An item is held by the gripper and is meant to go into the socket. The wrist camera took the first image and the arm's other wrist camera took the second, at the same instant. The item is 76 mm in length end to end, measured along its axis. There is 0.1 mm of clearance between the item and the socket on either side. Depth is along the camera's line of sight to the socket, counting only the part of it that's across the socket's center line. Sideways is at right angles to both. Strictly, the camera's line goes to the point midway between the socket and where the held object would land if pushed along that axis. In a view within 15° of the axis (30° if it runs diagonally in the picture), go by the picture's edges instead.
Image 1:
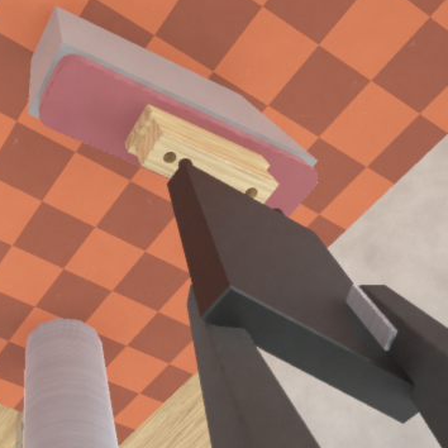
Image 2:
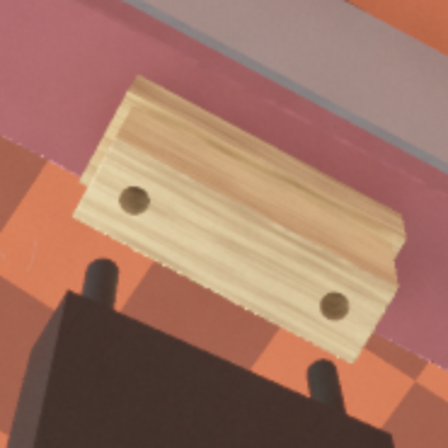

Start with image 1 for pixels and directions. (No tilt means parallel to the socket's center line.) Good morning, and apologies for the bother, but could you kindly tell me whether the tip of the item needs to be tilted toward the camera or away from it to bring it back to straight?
Toward

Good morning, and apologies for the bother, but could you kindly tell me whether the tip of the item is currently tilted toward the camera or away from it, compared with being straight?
Away

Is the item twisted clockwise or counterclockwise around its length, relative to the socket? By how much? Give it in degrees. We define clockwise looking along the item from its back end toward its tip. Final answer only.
Clockwise, 2°

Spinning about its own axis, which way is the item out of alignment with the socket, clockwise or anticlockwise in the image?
It's out clockwise.

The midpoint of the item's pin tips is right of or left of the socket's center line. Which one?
Right

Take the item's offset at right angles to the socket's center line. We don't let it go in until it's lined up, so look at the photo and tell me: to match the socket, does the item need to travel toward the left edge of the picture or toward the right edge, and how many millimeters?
Toward the left edge, 3 mm

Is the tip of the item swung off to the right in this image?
Yes.

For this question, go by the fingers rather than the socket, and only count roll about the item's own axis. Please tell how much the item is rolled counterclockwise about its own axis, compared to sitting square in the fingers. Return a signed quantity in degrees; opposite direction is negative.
-27

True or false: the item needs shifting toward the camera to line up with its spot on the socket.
False

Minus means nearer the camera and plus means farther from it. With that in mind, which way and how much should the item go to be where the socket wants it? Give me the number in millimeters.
+1 mm
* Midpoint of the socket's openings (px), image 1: (211, 175)
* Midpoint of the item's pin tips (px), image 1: (230, 188)
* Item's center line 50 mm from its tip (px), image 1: (277, 276)
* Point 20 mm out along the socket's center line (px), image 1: (230, 204)
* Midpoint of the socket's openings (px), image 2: (234, 253)
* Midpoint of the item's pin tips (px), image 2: (214, 321)
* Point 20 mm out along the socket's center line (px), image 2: (221, 329)
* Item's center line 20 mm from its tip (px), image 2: (218, 429)
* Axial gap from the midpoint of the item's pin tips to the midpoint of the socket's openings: 14 mm
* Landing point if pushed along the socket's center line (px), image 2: (224, 268)
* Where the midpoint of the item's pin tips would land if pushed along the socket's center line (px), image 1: (216, 169)
